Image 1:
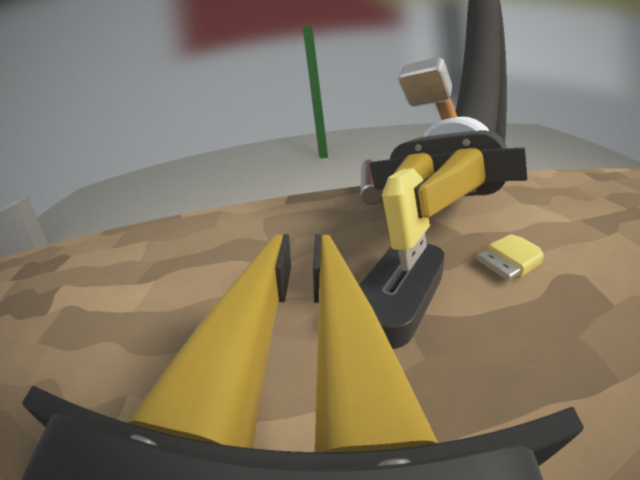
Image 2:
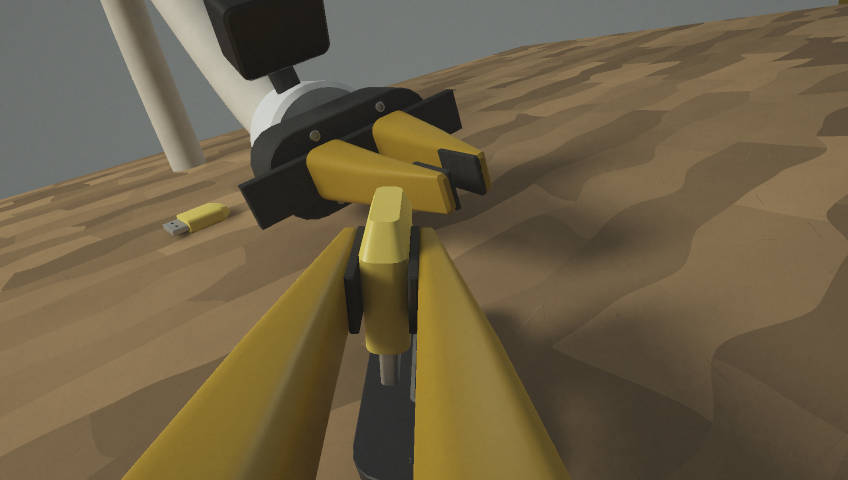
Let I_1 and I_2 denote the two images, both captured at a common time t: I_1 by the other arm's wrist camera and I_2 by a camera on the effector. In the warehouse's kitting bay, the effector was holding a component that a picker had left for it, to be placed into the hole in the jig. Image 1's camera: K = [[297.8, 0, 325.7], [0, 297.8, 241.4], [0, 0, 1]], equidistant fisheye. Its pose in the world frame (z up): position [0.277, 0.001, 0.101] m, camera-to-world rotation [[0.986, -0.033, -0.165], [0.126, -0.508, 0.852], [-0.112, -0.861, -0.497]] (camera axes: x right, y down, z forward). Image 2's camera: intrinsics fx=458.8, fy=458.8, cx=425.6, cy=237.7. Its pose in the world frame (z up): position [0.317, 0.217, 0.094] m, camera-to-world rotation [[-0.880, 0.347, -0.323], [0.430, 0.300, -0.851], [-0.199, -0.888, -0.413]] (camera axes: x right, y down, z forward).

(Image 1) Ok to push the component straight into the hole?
Not yet. Swing the component's back end 10° right and 8° closer to the camera, pivoting on its tip. Shift the component 7.1 mm left and 1.9 mm closer to the camera. Then push it straight in.
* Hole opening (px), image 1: (399,276)
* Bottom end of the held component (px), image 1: (414,257)
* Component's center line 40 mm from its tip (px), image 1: (401,175)
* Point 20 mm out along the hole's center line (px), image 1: (400,240)
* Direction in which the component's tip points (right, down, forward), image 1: [0.24, 0.91, 0.33]
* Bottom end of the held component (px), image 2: (393,346)
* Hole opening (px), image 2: (424,362)
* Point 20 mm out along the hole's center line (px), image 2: (408,301)
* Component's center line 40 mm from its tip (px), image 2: (387,206)
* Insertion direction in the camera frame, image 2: [0.20, 0.89, 0.41]
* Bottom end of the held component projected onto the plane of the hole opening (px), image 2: (401,375)
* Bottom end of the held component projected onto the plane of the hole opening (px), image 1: (413,274)
